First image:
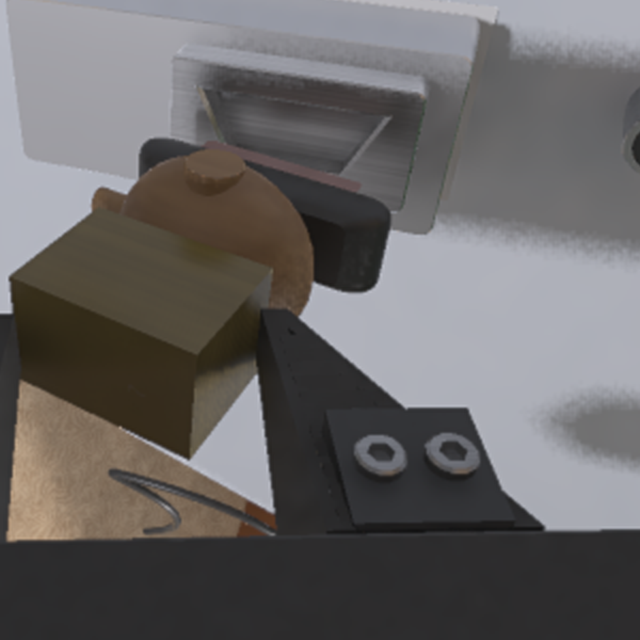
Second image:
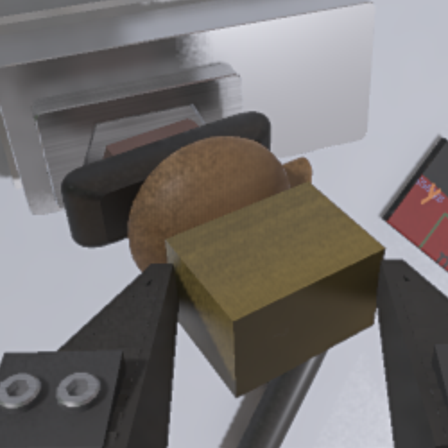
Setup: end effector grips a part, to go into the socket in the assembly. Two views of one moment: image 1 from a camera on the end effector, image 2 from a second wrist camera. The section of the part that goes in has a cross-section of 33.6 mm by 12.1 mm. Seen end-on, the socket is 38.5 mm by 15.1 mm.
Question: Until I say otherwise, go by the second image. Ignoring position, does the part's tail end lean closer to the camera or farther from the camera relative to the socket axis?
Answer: farther

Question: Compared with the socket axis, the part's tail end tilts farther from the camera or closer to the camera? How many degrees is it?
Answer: farther, 7°

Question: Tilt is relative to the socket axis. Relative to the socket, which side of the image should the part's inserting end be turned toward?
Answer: Right

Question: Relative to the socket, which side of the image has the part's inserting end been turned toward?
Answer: Left

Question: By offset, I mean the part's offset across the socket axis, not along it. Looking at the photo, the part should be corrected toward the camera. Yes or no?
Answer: No

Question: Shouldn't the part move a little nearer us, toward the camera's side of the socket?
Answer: No

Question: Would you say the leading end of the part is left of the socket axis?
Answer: yes

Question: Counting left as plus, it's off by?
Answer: 1 mm

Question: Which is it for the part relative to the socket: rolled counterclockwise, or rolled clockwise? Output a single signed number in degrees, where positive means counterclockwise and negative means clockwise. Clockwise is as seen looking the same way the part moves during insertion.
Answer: 0
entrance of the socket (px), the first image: (286, 136)
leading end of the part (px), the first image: (281, 185)
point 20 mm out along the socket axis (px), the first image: (262, 185)
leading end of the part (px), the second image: (150, 151)
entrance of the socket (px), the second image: (149, 142)
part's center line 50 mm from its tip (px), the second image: (263, 272)
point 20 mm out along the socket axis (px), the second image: (170, 181)
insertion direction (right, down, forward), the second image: [-0.38, -0.56, 0.74]
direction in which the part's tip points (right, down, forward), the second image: [-0.55, -0.55, 0.62]
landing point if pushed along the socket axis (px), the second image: (138, 129)
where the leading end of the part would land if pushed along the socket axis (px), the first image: (294, 156)
